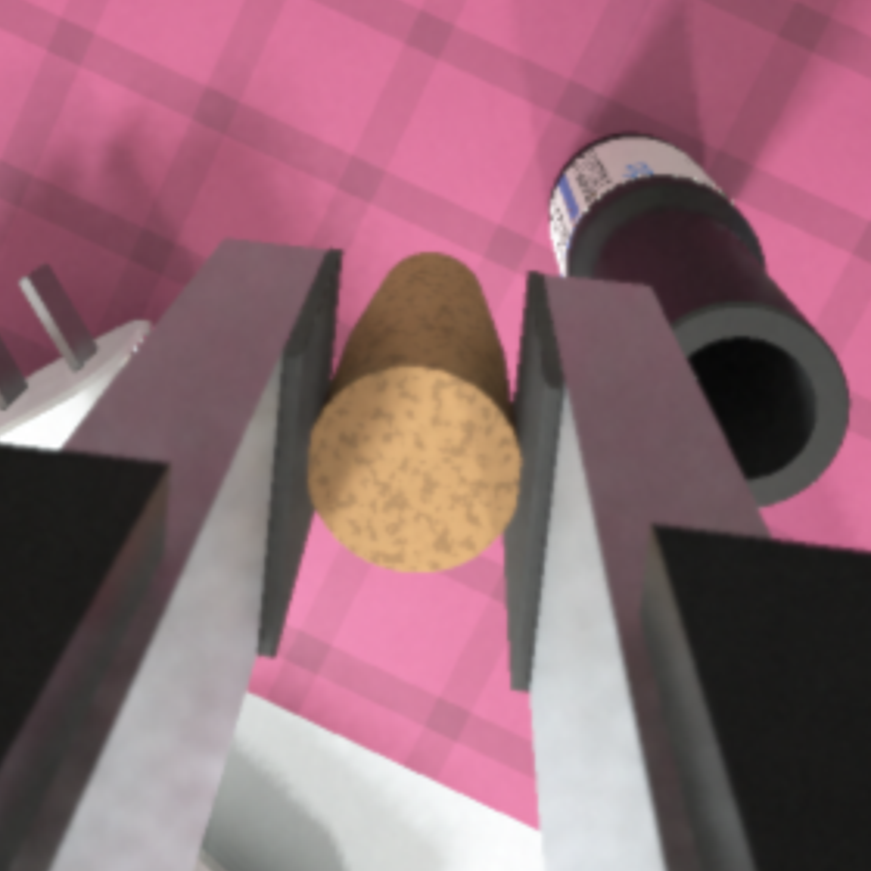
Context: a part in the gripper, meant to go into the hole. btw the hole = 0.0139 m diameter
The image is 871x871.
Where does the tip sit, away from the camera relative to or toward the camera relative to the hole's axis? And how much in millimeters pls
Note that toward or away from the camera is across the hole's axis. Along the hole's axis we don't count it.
Toward, 16.6 mm
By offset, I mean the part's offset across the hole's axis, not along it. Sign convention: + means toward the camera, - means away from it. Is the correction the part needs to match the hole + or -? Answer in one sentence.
The correction is -.
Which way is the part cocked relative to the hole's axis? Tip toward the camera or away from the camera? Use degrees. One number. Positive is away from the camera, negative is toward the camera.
0
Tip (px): (431, 303)
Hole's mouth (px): (740, 409)
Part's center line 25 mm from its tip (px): (413, 466)
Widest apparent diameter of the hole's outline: 153 px
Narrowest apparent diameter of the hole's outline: 144 px
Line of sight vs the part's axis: 24°
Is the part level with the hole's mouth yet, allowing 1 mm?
Yes
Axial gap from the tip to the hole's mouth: 0.2 mm
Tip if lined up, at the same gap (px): (740, 410)
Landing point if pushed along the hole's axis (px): (431, 302)
